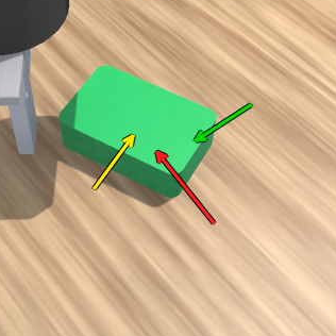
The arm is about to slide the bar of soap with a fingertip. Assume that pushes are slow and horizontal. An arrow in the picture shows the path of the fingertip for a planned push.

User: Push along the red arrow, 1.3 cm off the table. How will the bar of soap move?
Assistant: It slides along with almost no turn.
